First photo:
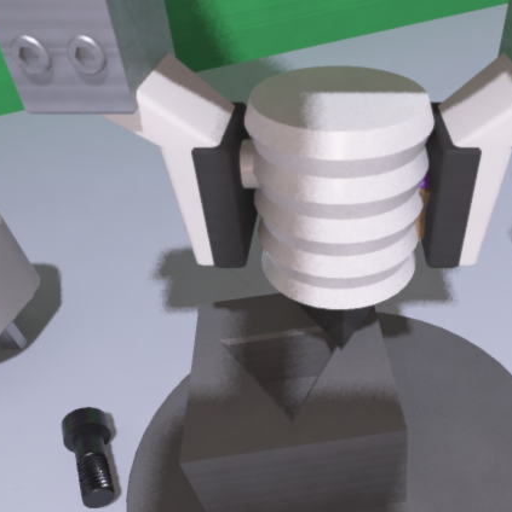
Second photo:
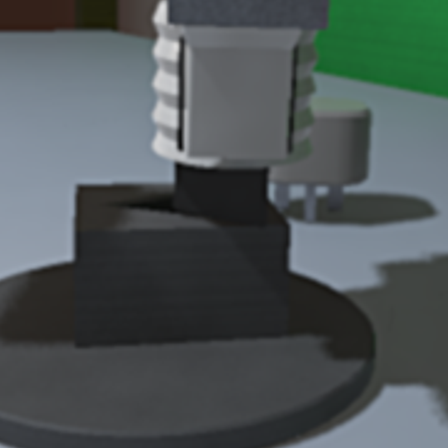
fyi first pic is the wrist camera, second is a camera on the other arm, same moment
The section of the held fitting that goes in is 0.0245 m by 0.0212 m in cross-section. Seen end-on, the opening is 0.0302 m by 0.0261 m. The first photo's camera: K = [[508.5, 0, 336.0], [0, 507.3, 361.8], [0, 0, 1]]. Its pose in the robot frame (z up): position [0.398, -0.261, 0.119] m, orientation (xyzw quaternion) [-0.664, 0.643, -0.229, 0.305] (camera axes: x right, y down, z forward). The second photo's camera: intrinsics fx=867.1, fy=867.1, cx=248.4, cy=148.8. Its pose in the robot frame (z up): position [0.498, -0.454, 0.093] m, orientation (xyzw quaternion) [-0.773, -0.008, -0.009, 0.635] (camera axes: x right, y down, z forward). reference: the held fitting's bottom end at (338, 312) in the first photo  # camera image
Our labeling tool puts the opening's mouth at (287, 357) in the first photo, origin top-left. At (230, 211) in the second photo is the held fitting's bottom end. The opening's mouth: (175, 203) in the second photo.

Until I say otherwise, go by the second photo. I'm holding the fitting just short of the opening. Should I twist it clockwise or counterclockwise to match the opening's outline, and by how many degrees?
Counterclockwise, 2 degrees.
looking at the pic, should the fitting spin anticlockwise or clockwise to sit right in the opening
anticlockwise
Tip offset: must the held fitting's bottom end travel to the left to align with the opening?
Yes
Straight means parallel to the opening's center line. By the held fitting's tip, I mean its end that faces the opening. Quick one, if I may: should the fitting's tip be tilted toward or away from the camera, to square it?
Toward
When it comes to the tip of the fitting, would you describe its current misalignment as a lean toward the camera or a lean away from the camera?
Away
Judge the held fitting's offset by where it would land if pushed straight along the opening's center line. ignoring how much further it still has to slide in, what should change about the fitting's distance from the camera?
make it farther
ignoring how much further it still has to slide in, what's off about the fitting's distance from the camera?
it's too close
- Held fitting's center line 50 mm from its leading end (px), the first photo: (338, 98)
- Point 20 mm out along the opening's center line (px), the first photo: (272, 289)
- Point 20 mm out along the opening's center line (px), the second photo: (175, 126)
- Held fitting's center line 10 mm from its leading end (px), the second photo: (232, 172)
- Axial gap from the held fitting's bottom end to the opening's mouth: 1.2 mm
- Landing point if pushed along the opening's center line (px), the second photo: (230, 215)
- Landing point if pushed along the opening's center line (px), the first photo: (338, 316)
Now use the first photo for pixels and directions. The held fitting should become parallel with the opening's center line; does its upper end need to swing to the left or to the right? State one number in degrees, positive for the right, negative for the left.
-5
